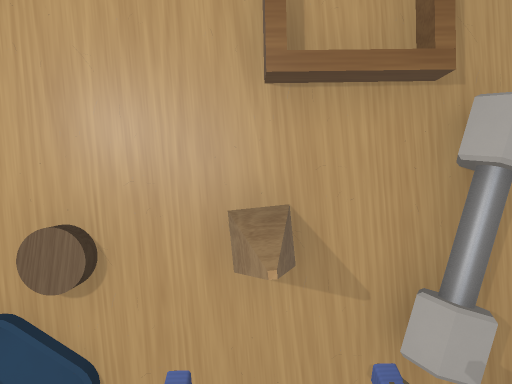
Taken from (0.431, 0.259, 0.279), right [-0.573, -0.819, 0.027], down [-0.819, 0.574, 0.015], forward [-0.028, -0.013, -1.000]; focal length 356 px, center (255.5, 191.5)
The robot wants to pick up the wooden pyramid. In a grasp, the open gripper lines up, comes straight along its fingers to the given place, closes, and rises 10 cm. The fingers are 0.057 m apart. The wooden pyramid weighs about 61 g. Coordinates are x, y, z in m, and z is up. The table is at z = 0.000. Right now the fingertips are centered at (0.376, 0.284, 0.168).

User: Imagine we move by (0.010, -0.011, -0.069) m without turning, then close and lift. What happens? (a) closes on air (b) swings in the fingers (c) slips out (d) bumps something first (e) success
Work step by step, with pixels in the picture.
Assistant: Open fingertips: (218, 275) and (330, 272)
Their height above the table: 0.099 m
Way in: clear.
The fingers overlap it by 0.007 m from their tips.
Width at the pads: 0.010 m
Once gripped, the pads press on it about 10° from head-on.
Weight: about 61 g
Center of mass: (263, 244)
The pads can hold that.
Answer: e
